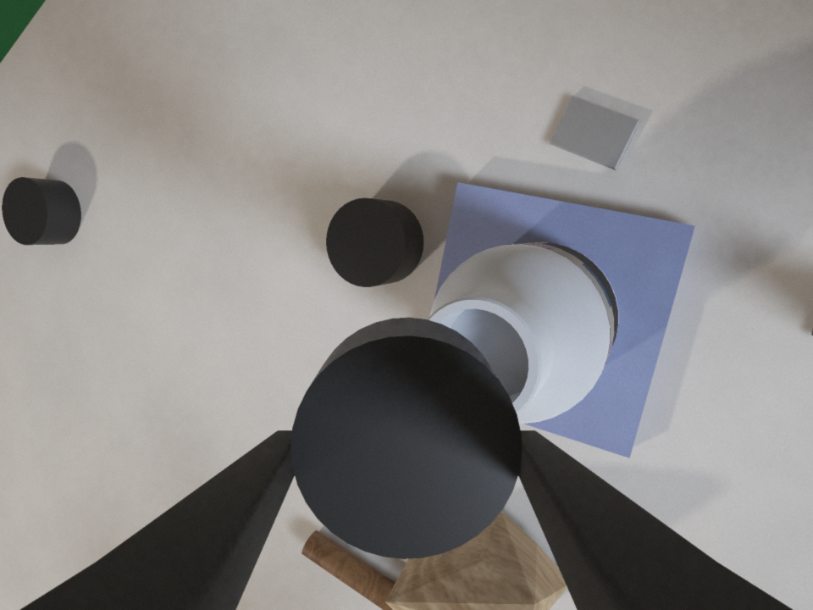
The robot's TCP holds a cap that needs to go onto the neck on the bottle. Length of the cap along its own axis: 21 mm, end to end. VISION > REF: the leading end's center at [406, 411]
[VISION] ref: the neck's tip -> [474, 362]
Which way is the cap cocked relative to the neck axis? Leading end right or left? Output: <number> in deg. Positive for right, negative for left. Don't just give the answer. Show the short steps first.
Leading end at [406, 411]
20 mm back along its center line: [406, 446]
If it were straight, that would be at [360, 443]
The difference has a component of 42.4 px right
At about 5.43 px/mm, that's 42.4 / 5.43 = 7.8 mm
Its tail end leans asin(7.8 / 20) = 23° that way, so its leading end points left
Answer: -23
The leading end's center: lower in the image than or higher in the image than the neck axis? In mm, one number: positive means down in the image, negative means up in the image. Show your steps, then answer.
Leading end at [406, 411], neck at [474, 362]
Gap along the axis ≈ 38.6 mm
Pushed straight on, it lands at [464, 370]
Its miss has a component of 9.1 px down in the image
Scale that way ≈ 3.78 px/mm
Offset = 9.1 / 3.78 = 2.4 mm
Answer: 2.4
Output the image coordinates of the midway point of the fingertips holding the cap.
[406, 444]
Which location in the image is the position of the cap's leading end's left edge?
[311, 411]
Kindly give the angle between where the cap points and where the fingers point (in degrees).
0
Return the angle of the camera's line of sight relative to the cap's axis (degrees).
17
